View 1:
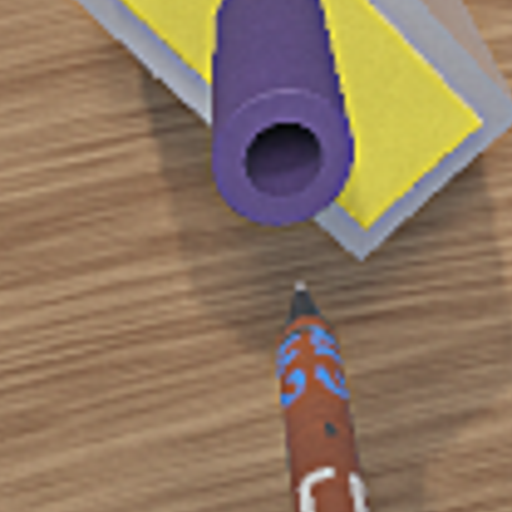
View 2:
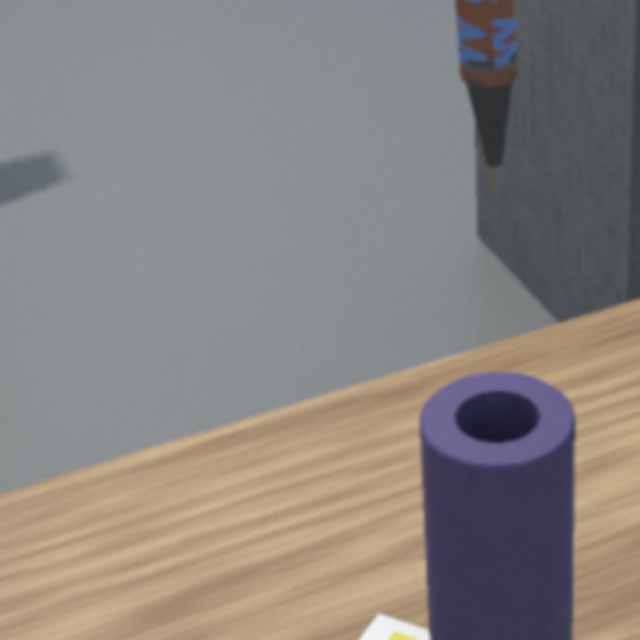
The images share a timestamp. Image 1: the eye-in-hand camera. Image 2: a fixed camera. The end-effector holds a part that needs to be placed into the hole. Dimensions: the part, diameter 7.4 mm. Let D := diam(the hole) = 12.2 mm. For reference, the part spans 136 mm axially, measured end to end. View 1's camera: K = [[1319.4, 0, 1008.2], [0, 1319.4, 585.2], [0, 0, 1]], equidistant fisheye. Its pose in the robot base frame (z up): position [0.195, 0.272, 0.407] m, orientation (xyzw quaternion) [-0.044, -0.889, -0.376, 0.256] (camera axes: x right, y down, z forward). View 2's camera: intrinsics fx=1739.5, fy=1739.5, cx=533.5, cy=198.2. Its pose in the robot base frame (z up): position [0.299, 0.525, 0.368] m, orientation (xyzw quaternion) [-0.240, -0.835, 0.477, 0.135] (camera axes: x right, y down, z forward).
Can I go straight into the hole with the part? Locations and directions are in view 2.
No. Swing the part's rear end 2.2° right and 2.0° to the near side, pivoting on its leading end. Then guide it straight in.
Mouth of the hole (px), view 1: (283, 159)
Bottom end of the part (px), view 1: (300, 282)
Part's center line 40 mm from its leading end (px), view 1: (322, 453)
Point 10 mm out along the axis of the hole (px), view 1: (287, 187)
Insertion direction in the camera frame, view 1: [-0.49, -0.65, 0.59]
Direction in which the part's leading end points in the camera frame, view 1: [-0.48, -0.61, 0.63]
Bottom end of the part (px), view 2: (496, 191)
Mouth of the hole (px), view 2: (497, 416)
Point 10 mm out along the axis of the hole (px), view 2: (496, 359)
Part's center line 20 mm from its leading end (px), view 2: (487, 51)
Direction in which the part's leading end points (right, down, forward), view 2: [0.04, 0.88, 0.48]
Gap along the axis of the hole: 37.5 mm
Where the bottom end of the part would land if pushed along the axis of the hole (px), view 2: (499, 420)
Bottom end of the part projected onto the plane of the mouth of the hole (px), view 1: (283, 165)

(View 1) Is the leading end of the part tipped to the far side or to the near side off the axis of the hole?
Far side
